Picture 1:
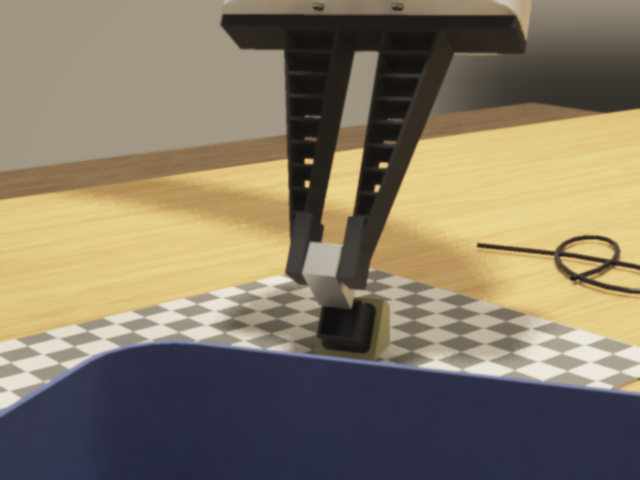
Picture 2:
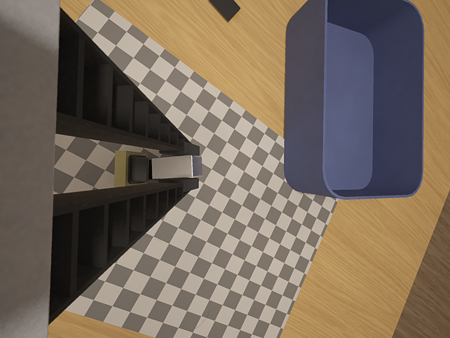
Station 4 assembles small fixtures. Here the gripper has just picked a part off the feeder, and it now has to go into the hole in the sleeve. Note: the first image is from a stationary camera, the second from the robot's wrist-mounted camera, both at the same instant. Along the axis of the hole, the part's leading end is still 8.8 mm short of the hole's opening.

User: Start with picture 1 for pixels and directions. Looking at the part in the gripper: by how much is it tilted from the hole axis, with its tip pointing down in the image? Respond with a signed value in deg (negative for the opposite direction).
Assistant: 9

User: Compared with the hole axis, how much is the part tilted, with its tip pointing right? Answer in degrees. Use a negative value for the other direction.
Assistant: -6

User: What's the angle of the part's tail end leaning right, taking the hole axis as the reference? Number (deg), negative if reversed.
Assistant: 6

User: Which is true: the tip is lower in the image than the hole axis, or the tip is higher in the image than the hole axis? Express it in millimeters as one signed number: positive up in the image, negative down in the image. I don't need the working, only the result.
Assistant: 8.7
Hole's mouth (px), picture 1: [339, 318]
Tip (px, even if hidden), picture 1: [338, 292]
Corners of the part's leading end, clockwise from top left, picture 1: [327, 276], [356, 280], [350, 308], [320, 304]
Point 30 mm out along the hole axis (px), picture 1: [316, 300]
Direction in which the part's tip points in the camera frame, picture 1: [0.21, 0.45, 0.87]
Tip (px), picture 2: [158, 168]
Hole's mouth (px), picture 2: [154, 169]
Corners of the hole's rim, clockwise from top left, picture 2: [148, 159], [159, 160], [158, 178], [148, 179]
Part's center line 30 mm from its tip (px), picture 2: [195, 166]
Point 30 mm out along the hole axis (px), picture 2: [191, 170]
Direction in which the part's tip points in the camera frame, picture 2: [-0.93, 0.06, 0.37]
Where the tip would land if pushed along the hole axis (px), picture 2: [147, 168]
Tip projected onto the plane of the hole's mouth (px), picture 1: [345, 298]

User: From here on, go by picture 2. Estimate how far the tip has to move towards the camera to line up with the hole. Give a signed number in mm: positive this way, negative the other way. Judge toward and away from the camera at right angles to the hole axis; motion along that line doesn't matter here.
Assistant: -9.0

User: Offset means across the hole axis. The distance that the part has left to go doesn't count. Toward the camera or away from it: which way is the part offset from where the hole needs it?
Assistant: Toward
